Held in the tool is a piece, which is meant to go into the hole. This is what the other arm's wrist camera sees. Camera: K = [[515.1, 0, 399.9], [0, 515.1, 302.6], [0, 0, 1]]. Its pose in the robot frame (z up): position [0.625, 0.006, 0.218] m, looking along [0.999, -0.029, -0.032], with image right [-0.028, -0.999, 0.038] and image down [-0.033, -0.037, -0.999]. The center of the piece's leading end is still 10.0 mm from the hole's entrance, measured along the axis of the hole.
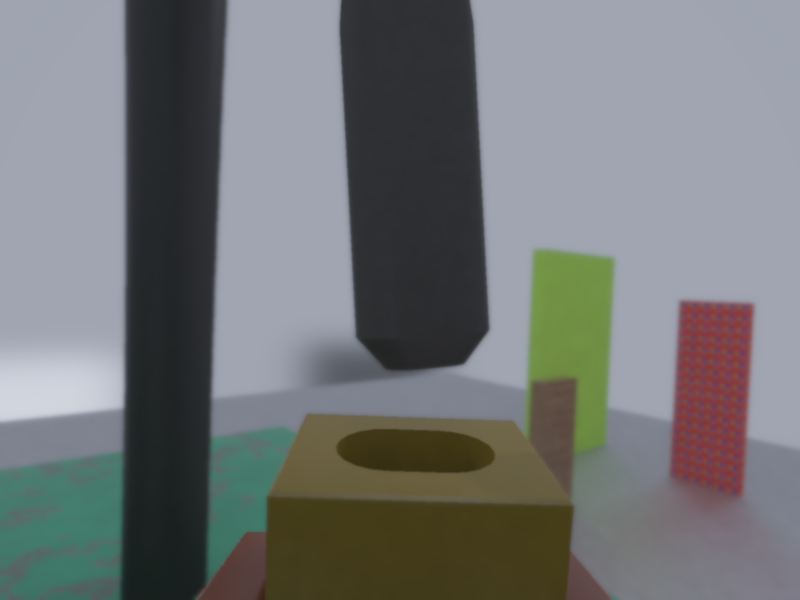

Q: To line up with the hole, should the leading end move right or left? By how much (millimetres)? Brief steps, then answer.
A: Leading end at (425, 365), hole at (415, 448)
Gap along the axis ≈ 10.0 mm
Pushed straight in, it lands at (421, 444)
Its miss has a component of 5.4 px right
Scale that way ≈ 8.11 px/mm
Offset = 5.4 / 8.11 = 0.7 mm
Final answer: Left, 0.7 mm
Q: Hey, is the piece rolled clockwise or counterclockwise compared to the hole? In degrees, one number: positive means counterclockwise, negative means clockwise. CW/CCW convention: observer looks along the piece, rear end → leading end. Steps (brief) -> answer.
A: Across its leading end, its midline runs from (385, 369) to (462, 362)
Matched to the hole, that would run from (384, 368) to (465, 363)
So it's rolled about 16° counterclockwise
Final answer: 16
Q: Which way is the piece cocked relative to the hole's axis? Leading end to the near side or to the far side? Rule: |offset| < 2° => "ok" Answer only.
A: Near side
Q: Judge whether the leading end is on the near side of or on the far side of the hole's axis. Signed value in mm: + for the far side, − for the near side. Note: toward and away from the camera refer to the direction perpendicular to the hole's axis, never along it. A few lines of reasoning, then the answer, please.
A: Leading end at (425, 365), hole at (415, 448)
Gap along the axis ≈ 10.0 mm
Pushed straight in, it lands at (421, 444)
Its miss has a component of 4.9 px to the far side
Scale that way ≈ 3.16 px/mm
Offset = 4.9 / 3.16 = 1.6 mm
Final answer: 1.6
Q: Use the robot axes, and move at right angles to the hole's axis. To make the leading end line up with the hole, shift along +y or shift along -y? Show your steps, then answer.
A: Move right ≈ -0.7 mm, along [-0.08, -1.00, -0.01]
Move to the far side ≈ -1.6 mm, along [0.99, -0.08, 0.08]
y: -0.7 × -1.0 + -1.6 × -0.08 = 0.8 mm
Final answer: +y
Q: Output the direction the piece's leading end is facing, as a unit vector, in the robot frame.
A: [-0.03, -0.09, -1.00]
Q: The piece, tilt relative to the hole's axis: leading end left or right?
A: Right
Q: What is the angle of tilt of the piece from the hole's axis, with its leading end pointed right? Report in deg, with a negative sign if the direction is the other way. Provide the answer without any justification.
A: 6
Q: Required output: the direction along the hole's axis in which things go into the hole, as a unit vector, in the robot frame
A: [0.08, 0.00, -1.00]
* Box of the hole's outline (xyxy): [336, 428, 494, 473]
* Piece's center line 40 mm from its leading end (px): (408, 39)
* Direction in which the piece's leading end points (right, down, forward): [0.05, 1.00, 0.01]
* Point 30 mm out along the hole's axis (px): (428, 199)
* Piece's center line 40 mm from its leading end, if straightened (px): (442, 21)
